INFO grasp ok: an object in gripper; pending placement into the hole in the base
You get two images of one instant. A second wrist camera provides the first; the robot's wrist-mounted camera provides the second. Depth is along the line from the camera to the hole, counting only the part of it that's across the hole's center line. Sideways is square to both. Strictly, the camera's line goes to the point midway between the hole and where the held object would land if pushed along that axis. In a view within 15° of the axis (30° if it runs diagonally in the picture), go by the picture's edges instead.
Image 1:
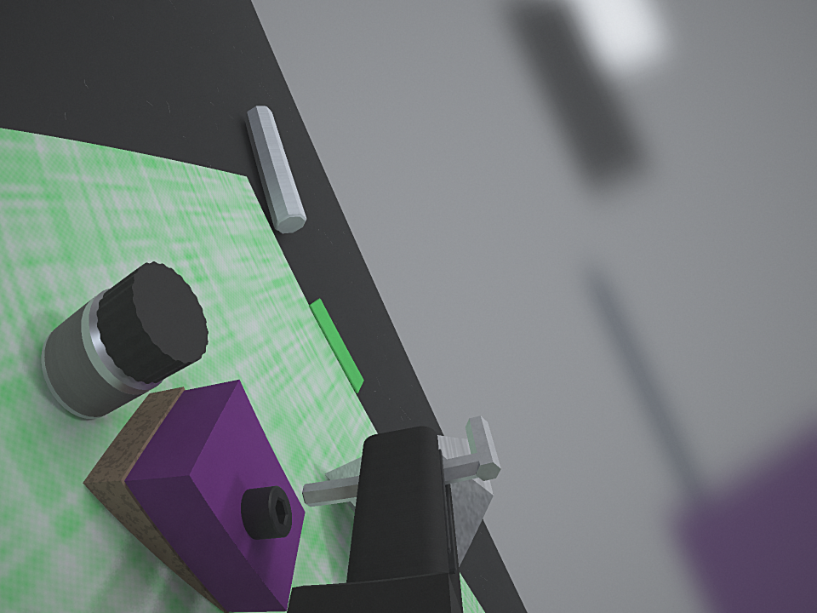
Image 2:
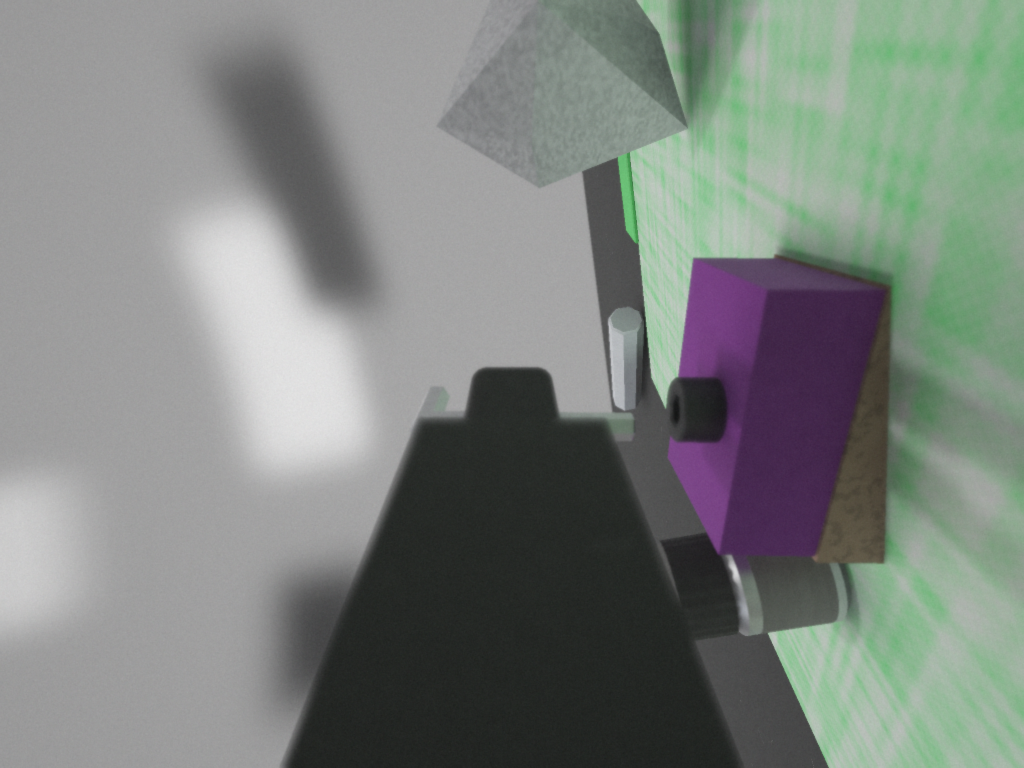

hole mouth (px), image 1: [281, 511]
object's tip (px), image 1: [306, 495]
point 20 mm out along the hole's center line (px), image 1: [361, 501]
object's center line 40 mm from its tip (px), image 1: [478, 465]
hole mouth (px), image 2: [674, 409]
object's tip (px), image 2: [632, 426]
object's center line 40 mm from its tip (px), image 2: [434, 424]
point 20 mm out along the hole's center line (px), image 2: [573, 408]
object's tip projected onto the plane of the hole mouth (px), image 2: [672, 427]
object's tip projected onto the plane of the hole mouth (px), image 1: [275, 499]
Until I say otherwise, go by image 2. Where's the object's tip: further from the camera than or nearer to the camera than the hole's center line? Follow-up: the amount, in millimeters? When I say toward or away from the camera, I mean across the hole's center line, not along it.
further, 1.9 mm
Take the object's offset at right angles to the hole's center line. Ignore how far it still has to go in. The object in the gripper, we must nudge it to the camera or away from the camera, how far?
To the camera, 1.9 mm.
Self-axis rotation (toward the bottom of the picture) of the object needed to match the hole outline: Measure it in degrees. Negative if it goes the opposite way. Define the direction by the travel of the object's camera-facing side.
-0.6
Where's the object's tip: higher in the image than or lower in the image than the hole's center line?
lower
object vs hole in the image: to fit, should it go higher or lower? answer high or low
high
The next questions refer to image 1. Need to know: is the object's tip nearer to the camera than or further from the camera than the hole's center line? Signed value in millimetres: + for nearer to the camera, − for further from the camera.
+2.6
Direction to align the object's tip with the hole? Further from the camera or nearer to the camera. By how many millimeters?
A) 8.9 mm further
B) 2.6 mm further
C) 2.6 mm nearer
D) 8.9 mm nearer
B
